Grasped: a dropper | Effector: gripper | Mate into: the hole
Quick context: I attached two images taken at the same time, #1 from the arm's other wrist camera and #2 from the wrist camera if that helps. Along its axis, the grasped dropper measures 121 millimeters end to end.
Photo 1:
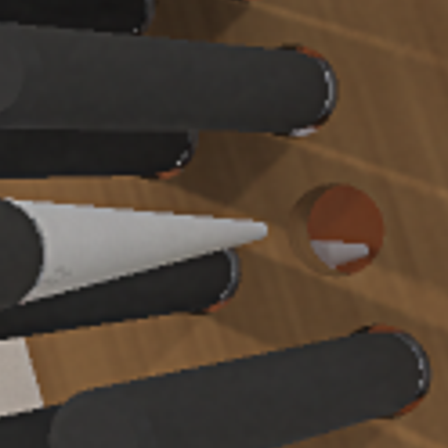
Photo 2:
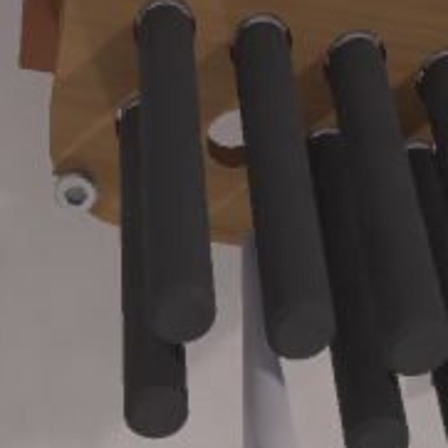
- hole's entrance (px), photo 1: (335, 230)
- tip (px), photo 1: (259, 230)
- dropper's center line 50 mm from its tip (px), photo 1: (14, 251)
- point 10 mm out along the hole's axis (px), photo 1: (300, 233)
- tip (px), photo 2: (246, 234)
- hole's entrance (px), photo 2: (235, 139)
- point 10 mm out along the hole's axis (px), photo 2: (239, 176)
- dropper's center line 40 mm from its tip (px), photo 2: (267, 418)
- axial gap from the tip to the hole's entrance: 23.3 mm
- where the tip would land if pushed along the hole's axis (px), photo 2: (237, 145)
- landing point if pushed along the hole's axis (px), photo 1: (343, 223)
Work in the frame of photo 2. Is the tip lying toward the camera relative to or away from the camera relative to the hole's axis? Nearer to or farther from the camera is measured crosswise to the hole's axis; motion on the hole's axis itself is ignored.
away
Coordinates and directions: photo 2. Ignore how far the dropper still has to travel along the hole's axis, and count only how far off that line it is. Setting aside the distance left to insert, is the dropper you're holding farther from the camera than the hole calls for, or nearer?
Farther
